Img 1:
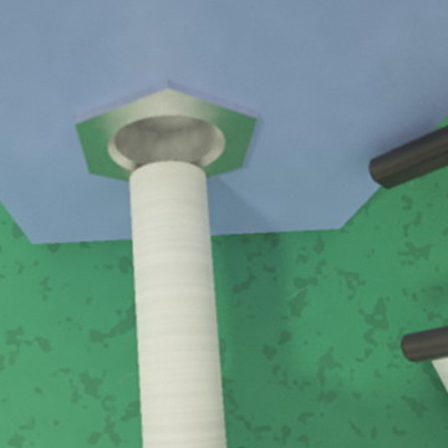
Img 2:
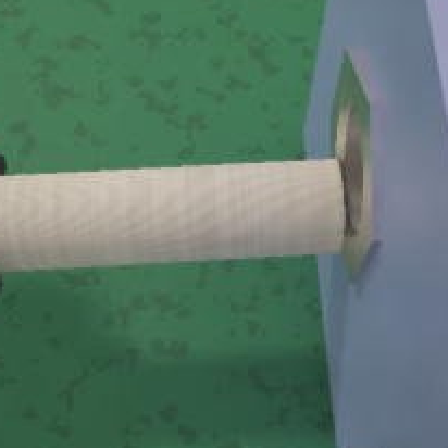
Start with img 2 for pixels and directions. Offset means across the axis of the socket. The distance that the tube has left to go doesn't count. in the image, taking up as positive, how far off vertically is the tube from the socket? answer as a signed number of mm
-7.1 mm

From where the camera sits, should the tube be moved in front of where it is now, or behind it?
in front

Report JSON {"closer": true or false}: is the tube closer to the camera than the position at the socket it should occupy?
{"closer": false}

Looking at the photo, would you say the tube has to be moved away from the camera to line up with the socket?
No
